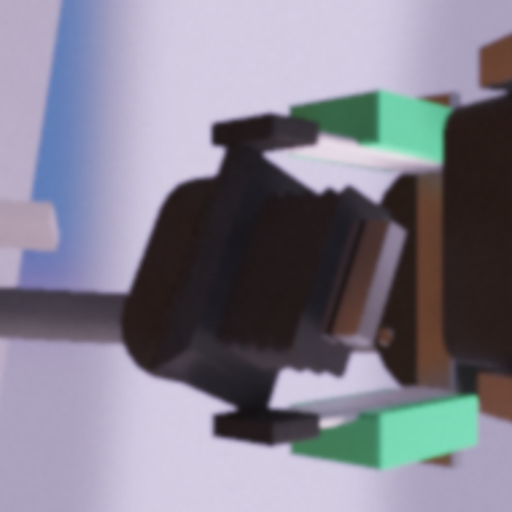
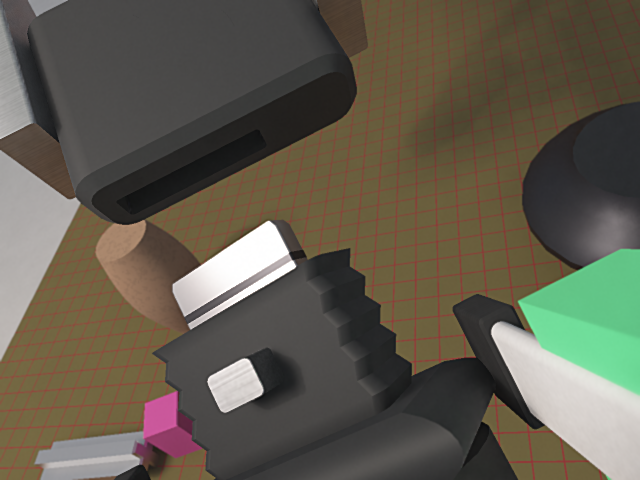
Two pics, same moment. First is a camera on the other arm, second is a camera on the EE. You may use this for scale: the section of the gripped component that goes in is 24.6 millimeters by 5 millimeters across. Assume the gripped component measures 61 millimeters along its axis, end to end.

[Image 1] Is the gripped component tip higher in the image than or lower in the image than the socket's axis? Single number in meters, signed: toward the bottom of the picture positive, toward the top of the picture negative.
0.002
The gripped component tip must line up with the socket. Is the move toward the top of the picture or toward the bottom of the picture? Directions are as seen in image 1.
up
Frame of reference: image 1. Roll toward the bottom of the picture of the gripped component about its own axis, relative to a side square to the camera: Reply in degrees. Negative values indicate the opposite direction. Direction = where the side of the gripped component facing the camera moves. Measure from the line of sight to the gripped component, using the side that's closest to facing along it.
-23
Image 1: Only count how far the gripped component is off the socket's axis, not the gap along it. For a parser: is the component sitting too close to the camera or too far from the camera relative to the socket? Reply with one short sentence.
It is too close to the camera.
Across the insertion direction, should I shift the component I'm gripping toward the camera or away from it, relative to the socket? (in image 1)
I should shift it away from the camera.
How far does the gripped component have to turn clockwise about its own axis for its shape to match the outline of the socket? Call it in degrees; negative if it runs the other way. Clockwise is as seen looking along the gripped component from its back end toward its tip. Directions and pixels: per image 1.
24
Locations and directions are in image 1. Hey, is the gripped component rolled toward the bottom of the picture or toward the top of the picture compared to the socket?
up
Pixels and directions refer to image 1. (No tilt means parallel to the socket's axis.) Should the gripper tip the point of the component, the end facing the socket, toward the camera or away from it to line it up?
Toward the camera
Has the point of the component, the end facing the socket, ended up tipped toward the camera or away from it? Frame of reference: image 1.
Away from it
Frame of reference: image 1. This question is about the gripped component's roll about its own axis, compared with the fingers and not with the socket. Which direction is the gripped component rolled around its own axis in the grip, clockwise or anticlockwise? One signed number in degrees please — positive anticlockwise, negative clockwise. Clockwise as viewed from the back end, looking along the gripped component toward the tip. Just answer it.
23
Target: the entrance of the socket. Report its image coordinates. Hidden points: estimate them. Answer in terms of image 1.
(468, 269)
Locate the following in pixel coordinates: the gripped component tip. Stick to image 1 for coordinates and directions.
(381, 281)
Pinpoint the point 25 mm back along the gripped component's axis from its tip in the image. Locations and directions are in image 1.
(289, 280)
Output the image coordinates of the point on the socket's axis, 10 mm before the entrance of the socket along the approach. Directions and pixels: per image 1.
(434, 269)
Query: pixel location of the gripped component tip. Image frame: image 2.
(226, 253)
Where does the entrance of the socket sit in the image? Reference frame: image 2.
(193, 173)
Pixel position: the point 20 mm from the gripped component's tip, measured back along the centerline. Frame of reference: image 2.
(277, 357)
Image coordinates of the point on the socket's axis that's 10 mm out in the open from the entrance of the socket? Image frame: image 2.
(214, 223)
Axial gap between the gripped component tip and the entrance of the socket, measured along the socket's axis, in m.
0.009 m
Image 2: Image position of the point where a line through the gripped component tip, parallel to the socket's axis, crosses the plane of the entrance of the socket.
(209, 212)
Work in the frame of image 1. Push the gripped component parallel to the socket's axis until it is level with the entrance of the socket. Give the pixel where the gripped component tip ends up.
(410, 281)
